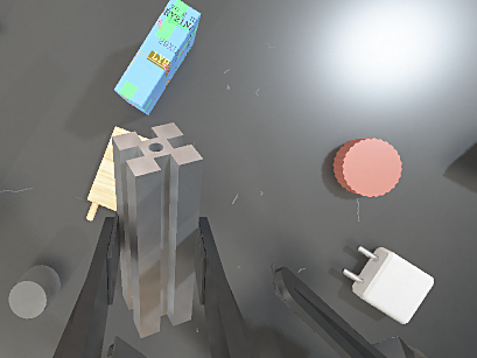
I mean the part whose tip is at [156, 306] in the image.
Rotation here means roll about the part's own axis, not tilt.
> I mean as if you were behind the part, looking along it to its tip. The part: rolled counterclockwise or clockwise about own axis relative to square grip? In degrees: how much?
22.4 degrees counterclockwise
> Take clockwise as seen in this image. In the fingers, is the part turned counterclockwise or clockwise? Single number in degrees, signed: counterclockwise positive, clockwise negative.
22.4
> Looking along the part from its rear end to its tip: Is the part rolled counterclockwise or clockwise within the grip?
Counterclockwise
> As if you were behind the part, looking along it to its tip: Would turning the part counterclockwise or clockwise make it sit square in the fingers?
Clockwise
